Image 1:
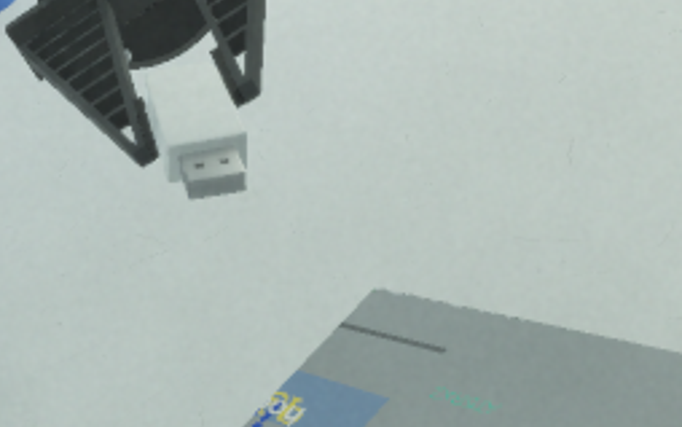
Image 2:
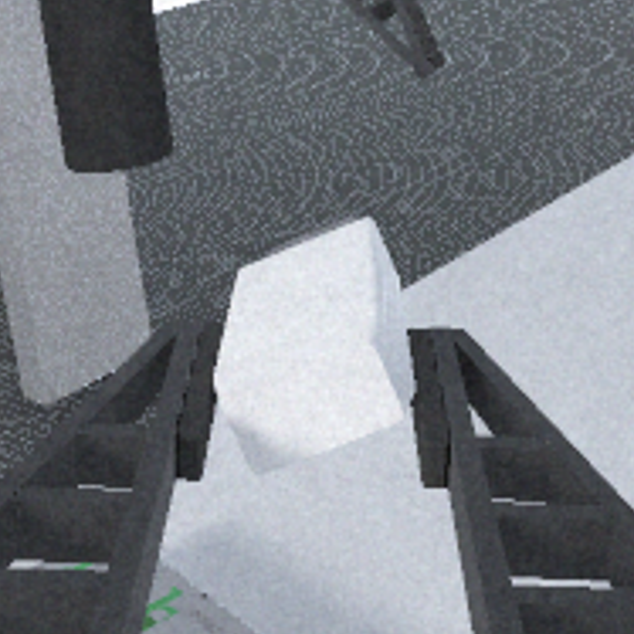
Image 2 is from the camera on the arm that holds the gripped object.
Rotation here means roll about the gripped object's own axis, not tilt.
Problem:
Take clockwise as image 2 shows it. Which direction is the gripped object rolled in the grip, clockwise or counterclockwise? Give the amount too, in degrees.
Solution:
Counterclockwise, 25°
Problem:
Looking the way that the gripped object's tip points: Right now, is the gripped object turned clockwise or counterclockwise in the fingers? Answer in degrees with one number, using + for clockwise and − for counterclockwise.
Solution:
-25
